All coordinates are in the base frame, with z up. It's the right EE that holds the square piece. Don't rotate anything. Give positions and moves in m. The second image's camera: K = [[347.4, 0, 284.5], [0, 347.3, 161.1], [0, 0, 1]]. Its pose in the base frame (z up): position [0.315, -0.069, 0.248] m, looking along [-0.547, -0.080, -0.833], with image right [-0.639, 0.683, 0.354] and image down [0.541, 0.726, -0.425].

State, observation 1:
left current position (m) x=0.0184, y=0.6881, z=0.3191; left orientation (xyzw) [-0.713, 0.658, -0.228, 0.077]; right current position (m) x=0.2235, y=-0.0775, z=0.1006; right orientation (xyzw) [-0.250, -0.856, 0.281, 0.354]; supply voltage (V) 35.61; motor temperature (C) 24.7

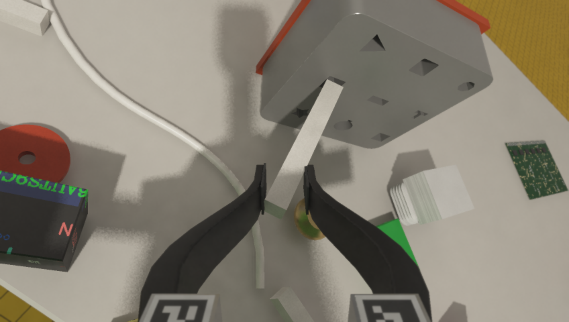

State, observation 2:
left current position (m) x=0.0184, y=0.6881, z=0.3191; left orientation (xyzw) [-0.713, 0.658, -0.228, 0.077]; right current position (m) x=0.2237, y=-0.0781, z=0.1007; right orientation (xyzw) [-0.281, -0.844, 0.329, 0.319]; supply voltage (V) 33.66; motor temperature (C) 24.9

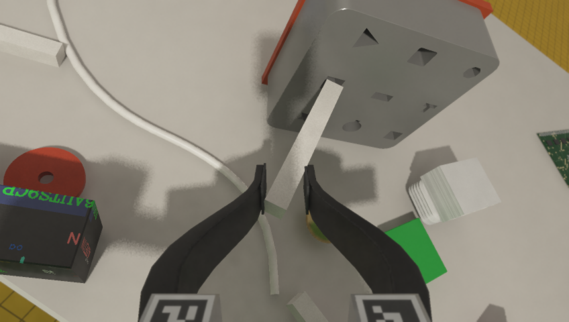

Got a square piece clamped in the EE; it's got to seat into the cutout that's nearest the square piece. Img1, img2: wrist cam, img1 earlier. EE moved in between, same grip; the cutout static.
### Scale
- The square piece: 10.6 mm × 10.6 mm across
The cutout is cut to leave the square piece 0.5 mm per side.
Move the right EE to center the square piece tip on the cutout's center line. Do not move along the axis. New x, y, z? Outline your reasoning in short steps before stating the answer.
Now at x=0.2237, y=-0.0781, z=0.1007
Move by x=0.0000, y=0.0000, z=0.0003
x: 0.2237 + 0.0000 = 0.2237
y: -0.0781 + 0.0000 = -0.0781
z: 0.1007 + 0.0003 = 0.1010
So: x=0.2237, y=-0.0781, z=0.1010

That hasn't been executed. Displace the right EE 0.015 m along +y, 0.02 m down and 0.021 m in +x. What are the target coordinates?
x=0.2447, y=-0.0631, z=0.0807
